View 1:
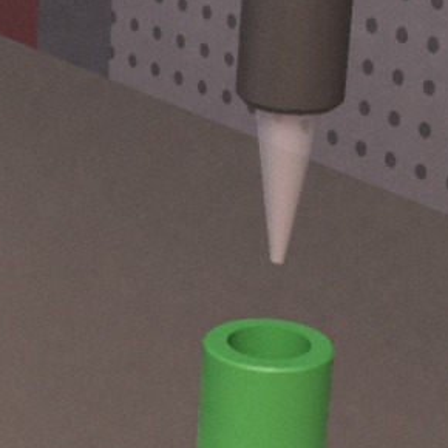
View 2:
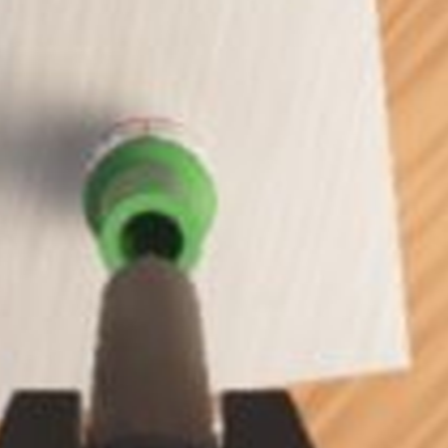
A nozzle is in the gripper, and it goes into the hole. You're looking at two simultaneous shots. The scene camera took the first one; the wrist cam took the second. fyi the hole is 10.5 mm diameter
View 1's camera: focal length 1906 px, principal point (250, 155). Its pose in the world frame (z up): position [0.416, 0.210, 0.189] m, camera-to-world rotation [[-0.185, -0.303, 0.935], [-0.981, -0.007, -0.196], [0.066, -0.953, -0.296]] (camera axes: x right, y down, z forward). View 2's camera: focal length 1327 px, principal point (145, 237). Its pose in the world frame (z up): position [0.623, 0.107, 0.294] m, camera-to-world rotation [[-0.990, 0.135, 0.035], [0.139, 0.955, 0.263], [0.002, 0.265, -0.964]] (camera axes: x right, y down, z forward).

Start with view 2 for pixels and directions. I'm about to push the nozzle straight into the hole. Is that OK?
Yes. It's lined up and straight, so slide it straight in.
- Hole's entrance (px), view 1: (269, 342)
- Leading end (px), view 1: (277, 260)
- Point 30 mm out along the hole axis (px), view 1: (286, 110)
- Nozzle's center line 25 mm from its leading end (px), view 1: (292, 63)
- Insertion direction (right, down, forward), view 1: [-0.07, 0.95, 0.30]
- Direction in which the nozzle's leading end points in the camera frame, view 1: [-0.07, 0.95, 0.29]
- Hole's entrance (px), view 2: (150, 242)
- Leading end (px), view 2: (149, 260)
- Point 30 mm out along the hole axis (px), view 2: (152, 302)
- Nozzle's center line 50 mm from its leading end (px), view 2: (150, 386)
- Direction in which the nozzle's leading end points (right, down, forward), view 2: [0.00, -0.26, 0.96]
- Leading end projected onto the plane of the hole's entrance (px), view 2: (148, 240)
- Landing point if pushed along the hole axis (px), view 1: (271, 341)
